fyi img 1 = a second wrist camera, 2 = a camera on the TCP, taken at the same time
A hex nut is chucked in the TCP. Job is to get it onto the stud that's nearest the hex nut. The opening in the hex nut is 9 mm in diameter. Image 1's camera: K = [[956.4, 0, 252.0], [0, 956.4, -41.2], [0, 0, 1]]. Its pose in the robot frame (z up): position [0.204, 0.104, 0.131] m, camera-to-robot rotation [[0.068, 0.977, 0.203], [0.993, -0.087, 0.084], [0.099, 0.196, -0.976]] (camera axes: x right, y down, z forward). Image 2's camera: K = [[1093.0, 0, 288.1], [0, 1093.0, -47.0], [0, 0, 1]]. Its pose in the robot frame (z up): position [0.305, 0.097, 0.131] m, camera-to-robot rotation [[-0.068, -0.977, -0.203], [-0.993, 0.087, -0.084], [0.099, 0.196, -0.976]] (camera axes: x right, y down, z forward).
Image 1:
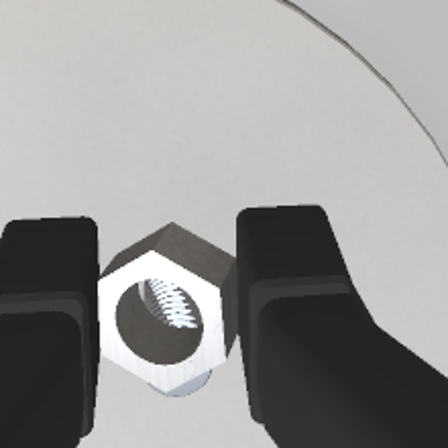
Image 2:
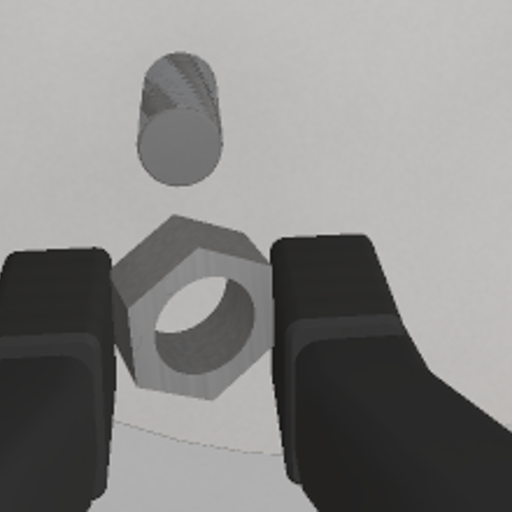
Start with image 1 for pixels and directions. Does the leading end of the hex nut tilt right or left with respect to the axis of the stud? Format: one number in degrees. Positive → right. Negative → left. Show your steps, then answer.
Leading end at (179, 288)
10 mm back along its center line: (148, 340)
If it were straight, that would be at (182, 344)
The difference has a component of 33.6 px left
At about 10.76 px/mm, that's 33.6 / 10.76 = 3.1 mm
Its tail end leans asin(3.1 / 10) = 18° that way, so its leading end points right
=> 18
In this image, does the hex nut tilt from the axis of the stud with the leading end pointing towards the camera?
No
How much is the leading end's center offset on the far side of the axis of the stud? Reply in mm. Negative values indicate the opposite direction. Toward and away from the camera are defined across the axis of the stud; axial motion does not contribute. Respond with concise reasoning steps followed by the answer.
Image 1: leading end at (179, 288), stud at (177, 366)
Image 2: leading end at (180, 286), stud at (180, 148)
Let g be the gap along the axis, d the offset away from image 1's camera, and s the offset to the right in image 1
s ≈ 0.5 mm
In image 1 it looks -7.5 mm out along the axis: 0.56 g + 0.83 d = -7.5
In image 2 it looks 12.2 mm out along the axis: 0.36 g - 0.93 d + 0.03 s = 12.2
Solving: g = 3.8 mm, d = -11.6 mm
=> -11.6
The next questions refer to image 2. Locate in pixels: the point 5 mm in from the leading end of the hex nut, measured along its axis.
(198, 315)
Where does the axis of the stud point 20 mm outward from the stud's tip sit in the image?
(180, 249)
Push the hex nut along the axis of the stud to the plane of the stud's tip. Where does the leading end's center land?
(179, 266)
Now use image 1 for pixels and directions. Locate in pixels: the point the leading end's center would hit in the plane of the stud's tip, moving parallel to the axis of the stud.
(178, 269)
